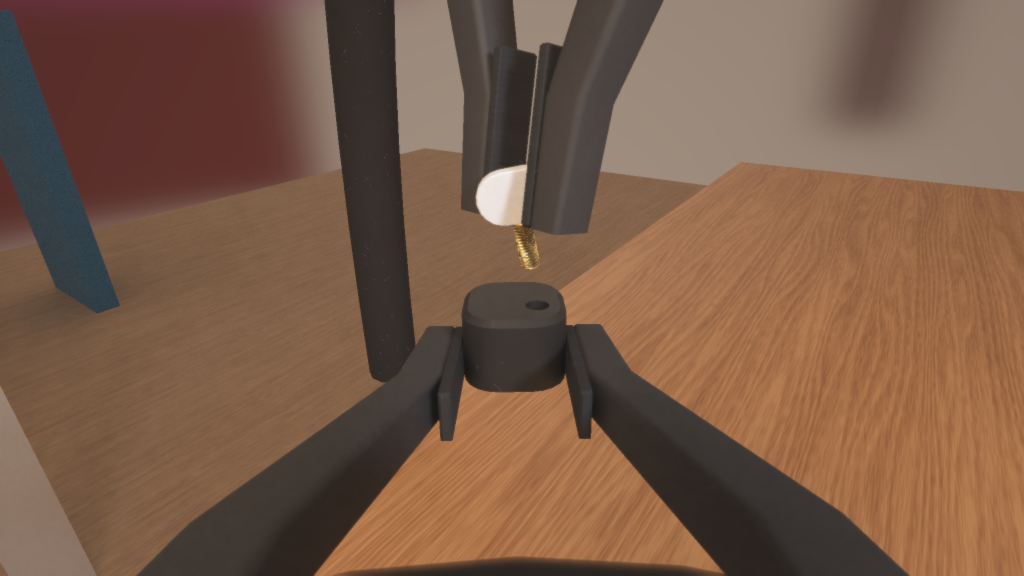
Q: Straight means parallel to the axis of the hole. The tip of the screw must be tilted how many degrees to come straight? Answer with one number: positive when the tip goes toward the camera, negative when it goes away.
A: +9°
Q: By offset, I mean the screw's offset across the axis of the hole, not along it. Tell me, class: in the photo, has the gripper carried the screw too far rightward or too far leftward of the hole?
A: It has carried it too far leftward.
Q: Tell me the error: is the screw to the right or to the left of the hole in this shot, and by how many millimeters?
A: To the left, 1.4 millimeters
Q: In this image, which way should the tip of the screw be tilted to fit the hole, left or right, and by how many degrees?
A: Left, 10 degrees
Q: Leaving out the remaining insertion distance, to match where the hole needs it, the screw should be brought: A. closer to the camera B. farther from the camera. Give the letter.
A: A
